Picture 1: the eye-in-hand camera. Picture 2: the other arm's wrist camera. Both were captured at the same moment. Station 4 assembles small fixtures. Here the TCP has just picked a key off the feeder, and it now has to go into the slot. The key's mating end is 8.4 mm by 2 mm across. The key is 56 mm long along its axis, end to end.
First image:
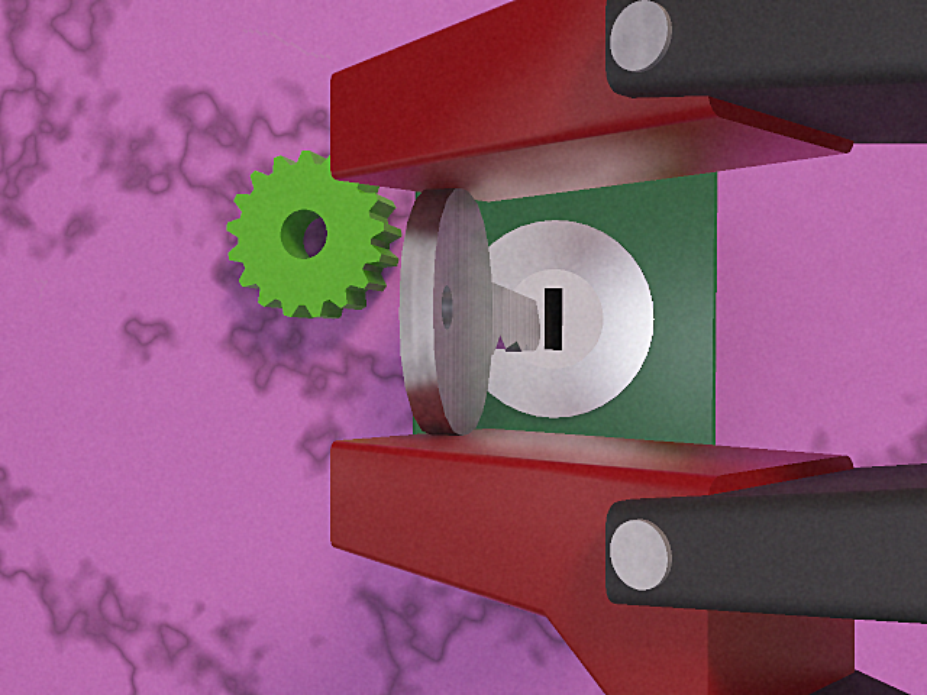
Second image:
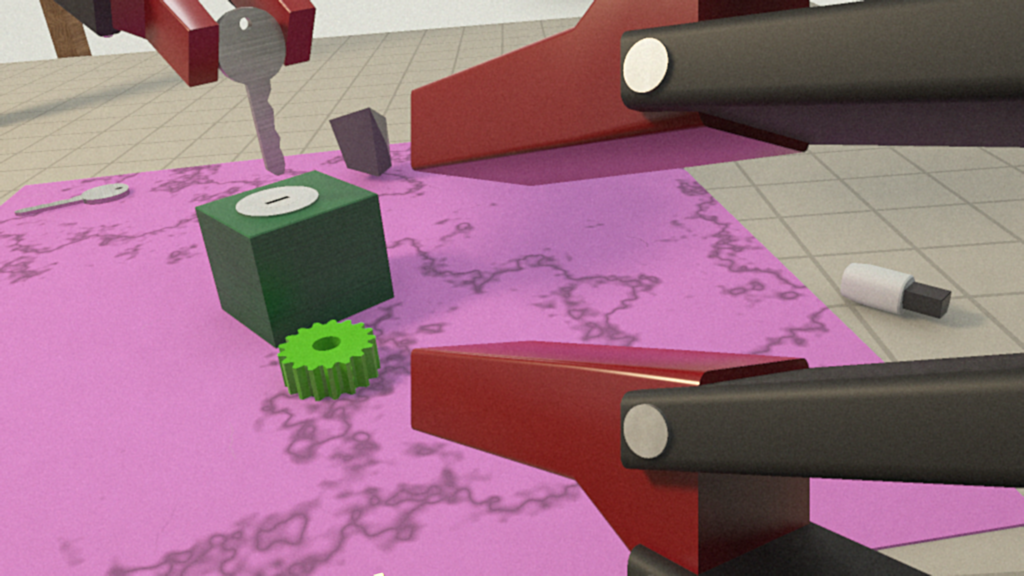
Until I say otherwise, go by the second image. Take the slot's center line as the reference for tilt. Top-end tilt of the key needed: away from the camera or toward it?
The top end needs tilting 2° away from the camera.
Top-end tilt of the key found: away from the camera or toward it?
The top end is tilted 2° toward the camera.
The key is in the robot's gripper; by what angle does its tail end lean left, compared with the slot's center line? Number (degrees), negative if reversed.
1
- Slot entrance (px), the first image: (553, 318)
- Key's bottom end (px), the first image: (532, 333)
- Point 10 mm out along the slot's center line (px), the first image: (542, 317)
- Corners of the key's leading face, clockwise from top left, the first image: (525, 323), (539, 323), (539, 342), (525, 342)
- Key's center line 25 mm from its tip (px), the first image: (493, 323)
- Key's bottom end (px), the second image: (279, 174)
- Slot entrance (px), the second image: (277, 200)
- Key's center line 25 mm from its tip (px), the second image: (263, 104)
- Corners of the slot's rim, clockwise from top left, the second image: (264, 203), (287, 195), (290, 197), (267, 204)
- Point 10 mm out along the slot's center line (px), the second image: (271, 173)
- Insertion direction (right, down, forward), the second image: [0.08, 0.89, 0.45]
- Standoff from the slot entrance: 9.3 mm
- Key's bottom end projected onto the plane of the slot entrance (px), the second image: (285, 199)
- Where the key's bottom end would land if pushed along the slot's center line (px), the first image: (543, 333)
